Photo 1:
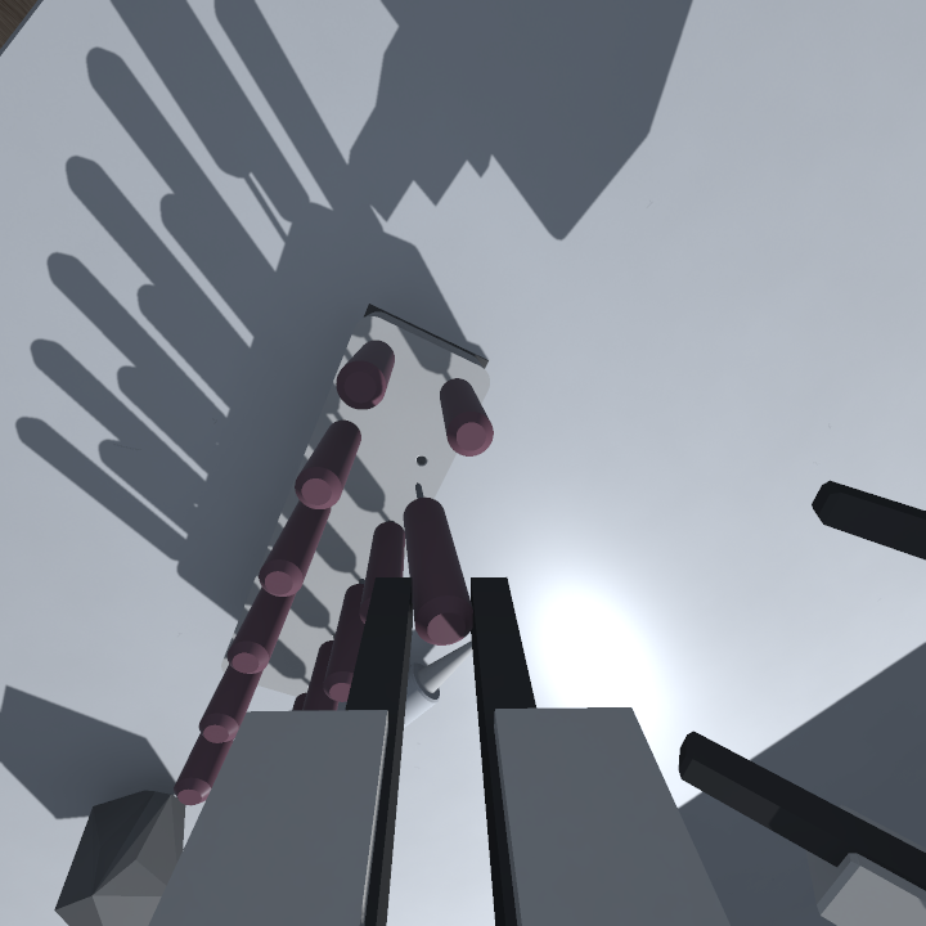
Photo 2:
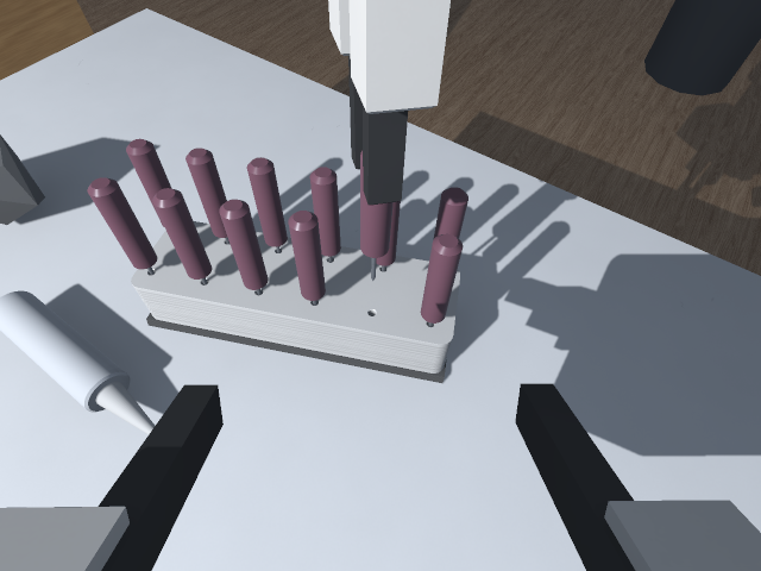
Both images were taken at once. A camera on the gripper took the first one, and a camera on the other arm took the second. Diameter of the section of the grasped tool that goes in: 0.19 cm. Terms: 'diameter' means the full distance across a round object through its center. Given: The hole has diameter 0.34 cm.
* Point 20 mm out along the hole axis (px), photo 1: (421, 483)
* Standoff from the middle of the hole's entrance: 20.6 mm
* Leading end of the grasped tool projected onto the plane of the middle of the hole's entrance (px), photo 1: (417, 459)
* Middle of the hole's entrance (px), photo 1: (421, 460)
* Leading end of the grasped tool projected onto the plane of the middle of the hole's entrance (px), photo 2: (372, 310)
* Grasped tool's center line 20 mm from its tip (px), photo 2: (374, 250)
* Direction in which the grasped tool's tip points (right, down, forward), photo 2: [-0.04, 0.56, 0.83]
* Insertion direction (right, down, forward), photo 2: [-0.03, 0.62, 0.78]
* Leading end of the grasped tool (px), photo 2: (373, 281)
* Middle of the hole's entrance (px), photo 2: (372, 312)
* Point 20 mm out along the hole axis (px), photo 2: (372, 284)
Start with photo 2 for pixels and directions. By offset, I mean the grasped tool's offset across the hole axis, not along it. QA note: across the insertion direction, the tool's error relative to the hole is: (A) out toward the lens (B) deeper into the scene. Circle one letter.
B
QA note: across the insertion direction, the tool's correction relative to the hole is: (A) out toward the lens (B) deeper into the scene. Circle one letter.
A
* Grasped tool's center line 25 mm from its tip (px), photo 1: (425, 521)
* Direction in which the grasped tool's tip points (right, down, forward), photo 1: [-0.15, -0.36, 0.92]
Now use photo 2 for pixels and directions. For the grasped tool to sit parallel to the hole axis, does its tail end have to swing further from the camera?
Yes
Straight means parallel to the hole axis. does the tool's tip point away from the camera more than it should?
yes
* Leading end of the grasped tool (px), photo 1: (417, 482)
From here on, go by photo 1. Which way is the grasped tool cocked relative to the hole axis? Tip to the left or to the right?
Left
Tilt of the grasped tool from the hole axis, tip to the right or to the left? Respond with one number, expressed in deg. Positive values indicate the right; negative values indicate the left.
-4.5
